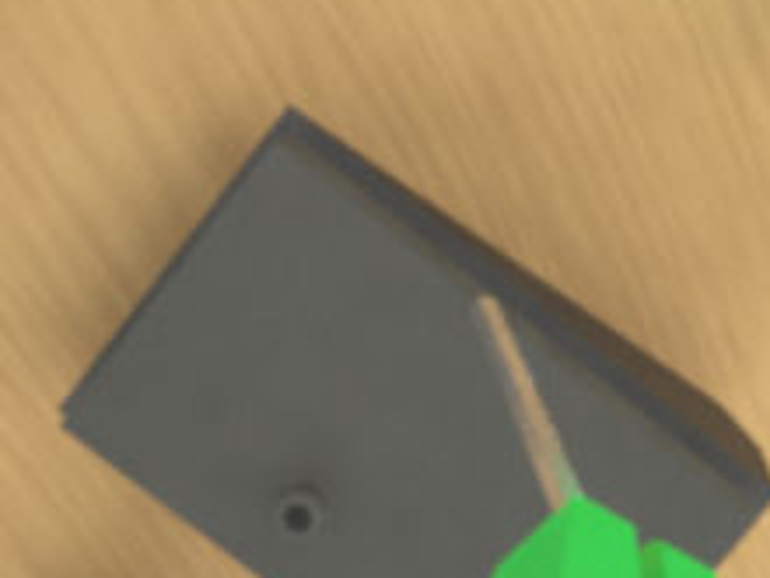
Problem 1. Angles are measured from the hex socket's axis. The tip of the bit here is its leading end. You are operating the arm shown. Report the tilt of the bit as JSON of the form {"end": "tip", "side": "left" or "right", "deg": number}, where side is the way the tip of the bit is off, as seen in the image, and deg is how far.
{"end": "tip", "side": "left", "deg": 13}
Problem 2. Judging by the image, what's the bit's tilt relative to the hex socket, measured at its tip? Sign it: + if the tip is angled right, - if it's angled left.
-13°
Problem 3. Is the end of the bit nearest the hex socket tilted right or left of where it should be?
left
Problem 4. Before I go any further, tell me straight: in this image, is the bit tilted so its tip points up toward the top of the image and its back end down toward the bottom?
Yes
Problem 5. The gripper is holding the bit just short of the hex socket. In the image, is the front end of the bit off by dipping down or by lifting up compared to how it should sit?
up
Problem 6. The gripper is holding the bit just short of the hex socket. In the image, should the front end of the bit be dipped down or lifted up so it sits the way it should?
down
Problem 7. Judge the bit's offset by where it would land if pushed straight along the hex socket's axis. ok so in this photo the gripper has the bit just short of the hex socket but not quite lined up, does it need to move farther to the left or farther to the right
farther to the left
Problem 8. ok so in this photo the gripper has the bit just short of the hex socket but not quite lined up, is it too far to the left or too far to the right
too far to the right
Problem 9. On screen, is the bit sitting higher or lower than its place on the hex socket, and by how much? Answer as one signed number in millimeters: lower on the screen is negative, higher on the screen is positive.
+24.8 mm
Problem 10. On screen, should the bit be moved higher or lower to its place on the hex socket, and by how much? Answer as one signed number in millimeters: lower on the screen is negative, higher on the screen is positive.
-24.8 mm
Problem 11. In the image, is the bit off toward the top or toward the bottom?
Top
